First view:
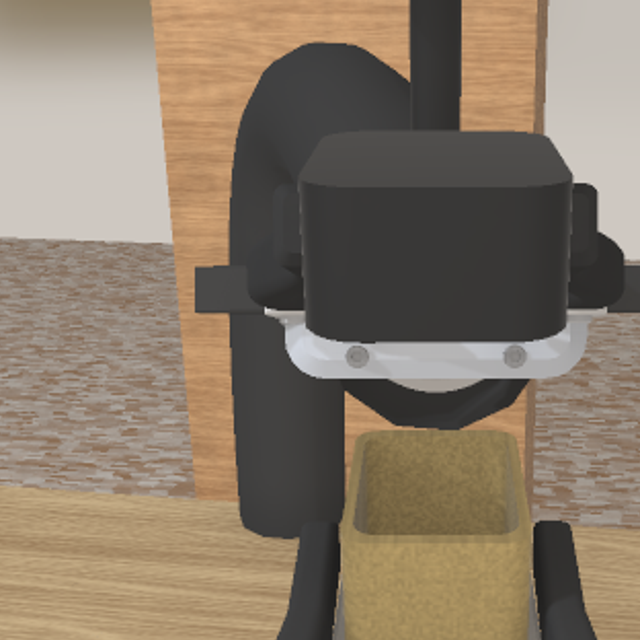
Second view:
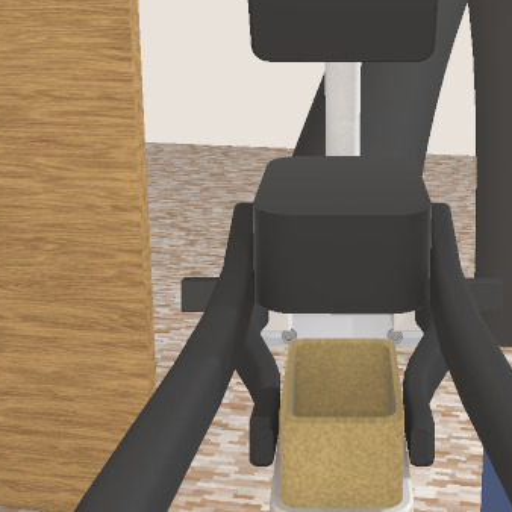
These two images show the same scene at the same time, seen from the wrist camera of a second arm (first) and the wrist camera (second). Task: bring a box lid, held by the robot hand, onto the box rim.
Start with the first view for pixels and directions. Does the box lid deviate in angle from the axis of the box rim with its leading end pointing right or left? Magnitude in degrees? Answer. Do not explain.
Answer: 0 degrees
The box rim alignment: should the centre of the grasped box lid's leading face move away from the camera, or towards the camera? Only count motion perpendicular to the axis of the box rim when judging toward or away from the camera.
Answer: towards
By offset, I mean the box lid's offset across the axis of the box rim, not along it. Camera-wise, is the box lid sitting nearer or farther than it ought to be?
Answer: farther
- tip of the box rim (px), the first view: (436, 480)
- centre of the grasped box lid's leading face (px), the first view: (436, 292)
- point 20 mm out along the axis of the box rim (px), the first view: (435, 324)
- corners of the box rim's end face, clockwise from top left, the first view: (357, 430), (515, 430), (534, 543), (338, 543)
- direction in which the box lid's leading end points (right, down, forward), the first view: [0.00, 0.93, 0.38]
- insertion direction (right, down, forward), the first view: [0.00, 0.93, 0.38]
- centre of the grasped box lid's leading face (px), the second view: (342, 269)
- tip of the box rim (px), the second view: (341, 376)
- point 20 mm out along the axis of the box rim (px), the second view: (342, 275)
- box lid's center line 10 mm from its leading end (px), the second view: (342, 214)
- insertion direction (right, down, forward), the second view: [0.00, 0.98, 0.20]
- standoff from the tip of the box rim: 22.8 mm
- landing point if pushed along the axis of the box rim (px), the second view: (341, 387)
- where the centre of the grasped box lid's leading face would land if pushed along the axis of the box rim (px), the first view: (436, 467)
